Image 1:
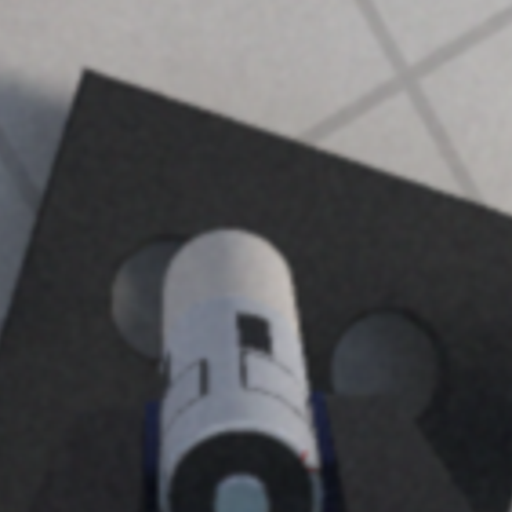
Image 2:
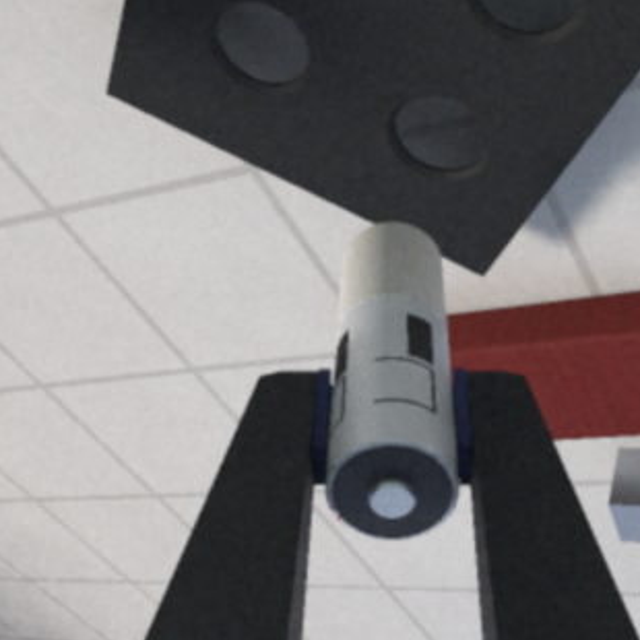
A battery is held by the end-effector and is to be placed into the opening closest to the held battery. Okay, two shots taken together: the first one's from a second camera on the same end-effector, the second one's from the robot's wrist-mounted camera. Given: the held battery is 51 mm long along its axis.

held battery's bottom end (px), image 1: (227,289)
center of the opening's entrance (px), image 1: (170,301)
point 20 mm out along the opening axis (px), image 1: (212,305)
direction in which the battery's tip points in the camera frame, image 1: [0.04, -0.29, 0.96]
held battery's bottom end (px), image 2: (392,265)
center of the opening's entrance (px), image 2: (438,139)
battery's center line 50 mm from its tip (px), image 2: (392,494)
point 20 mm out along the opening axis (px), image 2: (404,229)
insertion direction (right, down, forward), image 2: [0.27, -0.78, 0.56]
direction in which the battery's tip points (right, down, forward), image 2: [0.00, -0.58, 0.82]
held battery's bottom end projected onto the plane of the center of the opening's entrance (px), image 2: (436,148)
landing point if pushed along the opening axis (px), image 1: (172,285)
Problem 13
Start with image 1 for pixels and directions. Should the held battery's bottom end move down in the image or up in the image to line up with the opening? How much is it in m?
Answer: down, 0.0020 m
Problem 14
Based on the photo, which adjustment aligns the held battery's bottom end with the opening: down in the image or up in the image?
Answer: down
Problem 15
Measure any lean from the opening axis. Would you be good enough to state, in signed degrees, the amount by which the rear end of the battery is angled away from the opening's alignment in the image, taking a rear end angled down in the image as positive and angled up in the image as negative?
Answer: +20°
